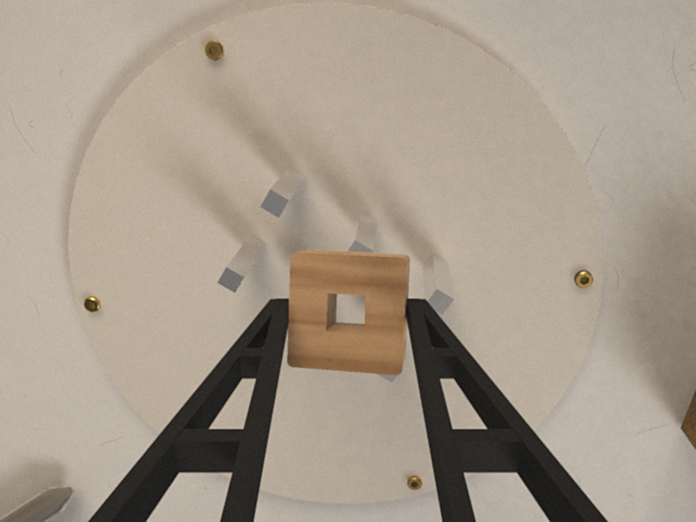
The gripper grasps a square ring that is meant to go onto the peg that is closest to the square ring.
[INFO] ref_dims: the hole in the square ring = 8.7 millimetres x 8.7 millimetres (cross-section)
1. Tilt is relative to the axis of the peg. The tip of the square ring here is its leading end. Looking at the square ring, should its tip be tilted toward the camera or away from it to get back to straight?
toward

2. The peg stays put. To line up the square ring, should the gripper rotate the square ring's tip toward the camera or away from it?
Rotate the tip 16° toward the camera.

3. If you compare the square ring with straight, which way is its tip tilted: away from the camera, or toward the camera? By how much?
Away from the camera, 16 degrees

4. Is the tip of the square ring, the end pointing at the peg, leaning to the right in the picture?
Yes

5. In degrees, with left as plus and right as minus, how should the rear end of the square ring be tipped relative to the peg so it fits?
-7°

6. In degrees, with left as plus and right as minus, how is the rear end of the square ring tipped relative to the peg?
+7°

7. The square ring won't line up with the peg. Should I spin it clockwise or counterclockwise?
Spin it 31° clockwise.

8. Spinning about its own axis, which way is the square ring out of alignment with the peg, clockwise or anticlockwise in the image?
It's out anticlockwise.

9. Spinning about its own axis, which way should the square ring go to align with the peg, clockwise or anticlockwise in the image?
It should go clockwise.

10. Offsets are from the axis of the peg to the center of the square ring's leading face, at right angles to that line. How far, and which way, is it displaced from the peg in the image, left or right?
1.6 mm right

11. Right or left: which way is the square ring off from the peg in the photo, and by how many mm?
Right, 1.6 mm

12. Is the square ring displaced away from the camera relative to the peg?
No

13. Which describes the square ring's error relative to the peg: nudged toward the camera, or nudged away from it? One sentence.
It's nudged toward the camera.

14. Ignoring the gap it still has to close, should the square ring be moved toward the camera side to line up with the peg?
No
